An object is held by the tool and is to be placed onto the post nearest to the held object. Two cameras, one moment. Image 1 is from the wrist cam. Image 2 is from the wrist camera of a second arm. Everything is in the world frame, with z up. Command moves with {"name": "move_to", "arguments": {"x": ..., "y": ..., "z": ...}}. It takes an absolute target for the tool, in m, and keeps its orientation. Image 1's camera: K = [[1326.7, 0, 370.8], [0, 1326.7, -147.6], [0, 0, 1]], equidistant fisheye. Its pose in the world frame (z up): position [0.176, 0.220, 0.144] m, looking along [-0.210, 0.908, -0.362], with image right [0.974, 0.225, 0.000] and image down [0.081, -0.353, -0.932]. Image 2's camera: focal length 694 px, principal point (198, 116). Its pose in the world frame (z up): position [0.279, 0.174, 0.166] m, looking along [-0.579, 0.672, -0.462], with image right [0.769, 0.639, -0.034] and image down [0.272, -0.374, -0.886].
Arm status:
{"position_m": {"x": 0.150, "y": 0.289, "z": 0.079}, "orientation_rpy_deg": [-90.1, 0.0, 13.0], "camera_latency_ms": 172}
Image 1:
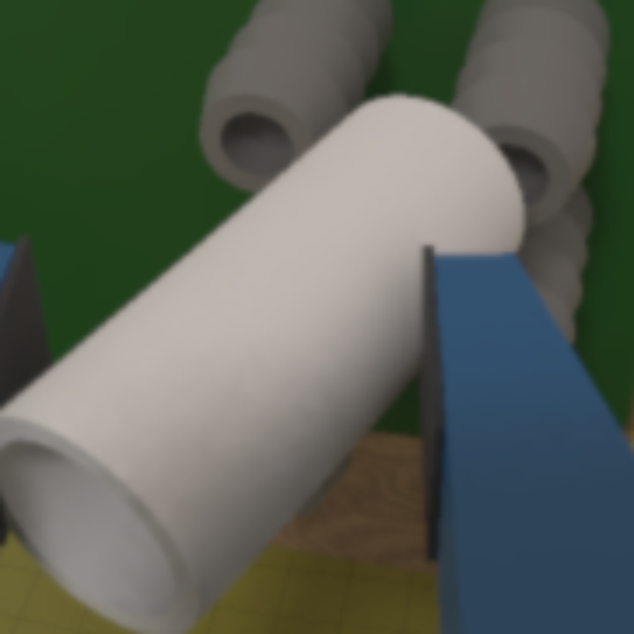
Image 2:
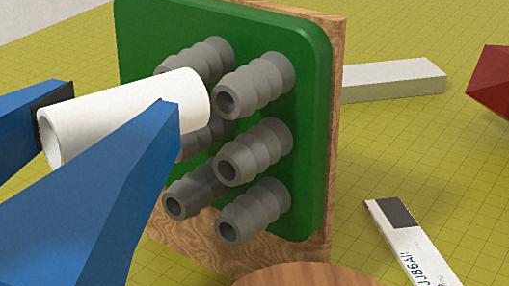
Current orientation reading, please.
[-90.1, 0.0, 13.0]

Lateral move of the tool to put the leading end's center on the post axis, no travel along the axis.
{"name": "move_to", "arguments": {"x": 0.156, "y": 0.289, "z": 0.076}}
